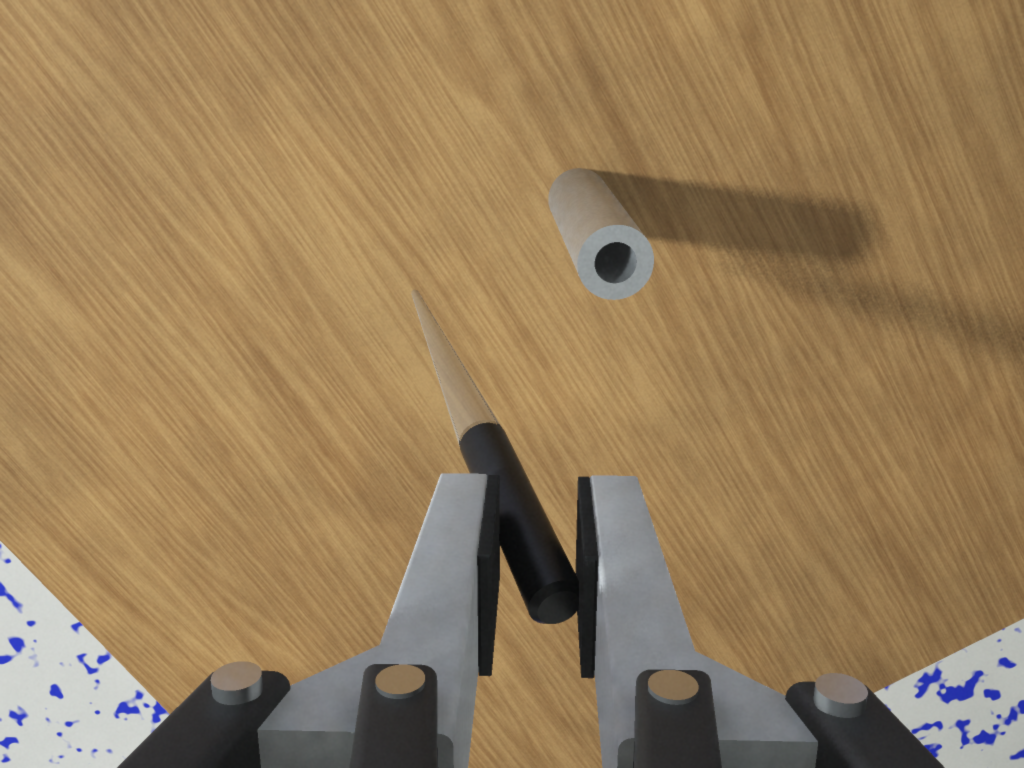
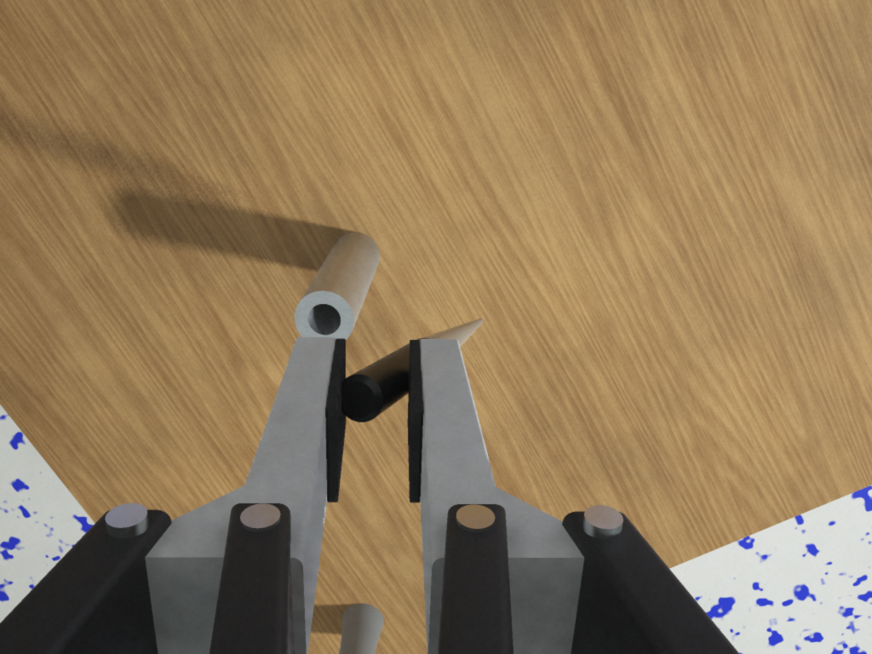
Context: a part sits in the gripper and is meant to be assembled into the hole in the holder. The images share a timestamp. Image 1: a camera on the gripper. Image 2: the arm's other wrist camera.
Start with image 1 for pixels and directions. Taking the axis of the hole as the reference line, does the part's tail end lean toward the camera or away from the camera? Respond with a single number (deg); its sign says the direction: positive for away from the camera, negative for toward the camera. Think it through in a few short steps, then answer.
If it were straight, the part would be seen about 17° from end-on
It's seen about 30° from end-on
Its tail end leans 30 - 17 = 13° away from the camera, so its tip points toward the camera
So: 13
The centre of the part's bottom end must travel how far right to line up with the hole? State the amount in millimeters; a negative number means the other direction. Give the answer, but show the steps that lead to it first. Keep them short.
Tip at (415, 293), hole at (615, 262)
Gap along the axis ≈ 6.2 mm
Pushed straight in, it lands at (415, 284)
Its miss has a component of 199.6 px left
Scale that way ≈ 4.68 px/mm
Offset = 199.6 / 4.68 = 42.6 mm
So: 42.6
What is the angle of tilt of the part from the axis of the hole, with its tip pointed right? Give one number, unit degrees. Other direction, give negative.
-11
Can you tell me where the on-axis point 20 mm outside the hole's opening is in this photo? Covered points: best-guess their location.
(631, 290)
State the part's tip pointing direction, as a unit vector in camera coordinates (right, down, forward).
[-0.29, -0.54, 0.79]
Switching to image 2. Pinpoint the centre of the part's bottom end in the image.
(480, 321)
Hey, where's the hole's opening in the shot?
(324, 319)
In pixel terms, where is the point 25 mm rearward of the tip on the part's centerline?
(457, 335)
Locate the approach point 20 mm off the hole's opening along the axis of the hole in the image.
(310, 346)
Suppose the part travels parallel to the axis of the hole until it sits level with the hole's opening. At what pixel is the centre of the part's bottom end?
(480, 313)
